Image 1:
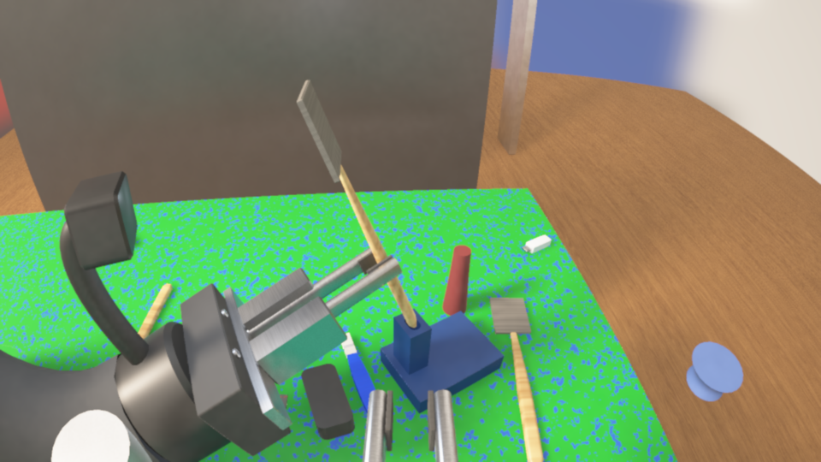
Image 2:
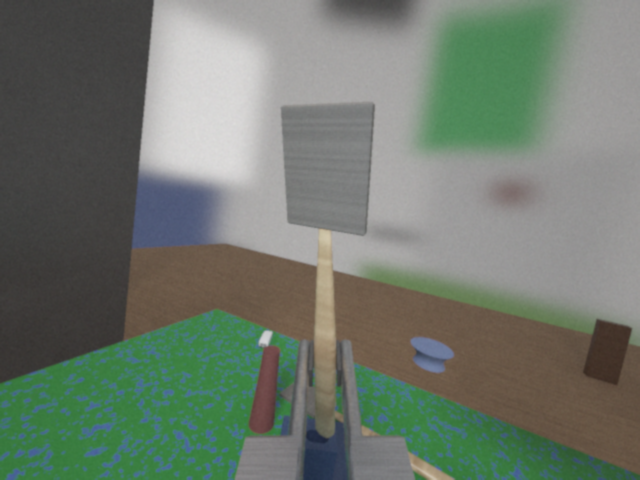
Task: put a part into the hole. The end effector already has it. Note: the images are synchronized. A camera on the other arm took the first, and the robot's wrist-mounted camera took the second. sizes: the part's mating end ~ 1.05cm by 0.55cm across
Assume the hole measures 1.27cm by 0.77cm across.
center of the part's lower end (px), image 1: (413, 323)
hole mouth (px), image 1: (412, 322)
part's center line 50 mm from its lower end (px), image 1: (386, 267)
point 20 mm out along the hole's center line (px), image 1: (413, 300)
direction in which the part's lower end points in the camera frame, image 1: [0.30, 0.75, 0.59]
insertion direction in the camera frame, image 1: [-0.03, 0.81, 0.59]
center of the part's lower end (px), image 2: (324, 433)
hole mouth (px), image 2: (317, 436)
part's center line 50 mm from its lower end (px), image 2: (324, 363)
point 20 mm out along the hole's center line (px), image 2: (322, 401)
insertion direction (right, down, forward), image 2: [-0.15, 0.98, 0.09]
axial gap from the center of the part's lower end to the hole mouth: 0.36 cm
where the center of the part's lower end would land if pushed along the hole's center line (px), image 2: (323, 439)
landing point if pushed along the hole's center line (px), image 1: (413, 327)

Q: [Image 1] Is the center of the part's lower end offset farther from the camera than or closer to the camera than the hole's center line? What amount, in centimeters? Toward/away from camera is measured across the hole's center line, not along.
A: closer, 0.38 cm

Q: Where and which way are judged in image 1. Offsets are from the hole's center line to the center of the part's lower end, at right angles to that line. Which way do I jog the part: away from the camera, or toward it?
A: away

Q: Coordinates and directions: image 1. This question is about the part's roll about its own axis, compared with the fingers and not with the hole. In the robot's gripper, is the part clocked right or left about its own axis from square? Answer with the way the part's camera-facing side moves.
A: left

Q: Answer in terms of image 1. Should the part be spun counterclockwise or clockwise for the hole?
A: Counterclockwise

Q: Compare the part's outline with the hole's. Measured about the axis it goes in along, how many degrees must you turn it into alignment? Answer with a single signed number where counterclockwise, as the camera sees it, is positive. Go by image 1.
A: +25.1 degrees

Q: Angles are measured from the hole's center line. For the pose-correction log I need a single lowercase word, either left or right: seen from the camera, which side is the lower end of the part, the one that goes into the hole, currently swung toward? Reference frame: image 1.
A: right

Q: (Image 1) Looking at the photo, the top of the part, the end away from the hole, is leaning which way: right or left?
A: left

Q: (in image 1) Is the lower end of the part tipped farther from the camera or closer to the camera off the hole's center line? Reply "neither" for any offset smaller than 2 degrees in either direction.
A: farther
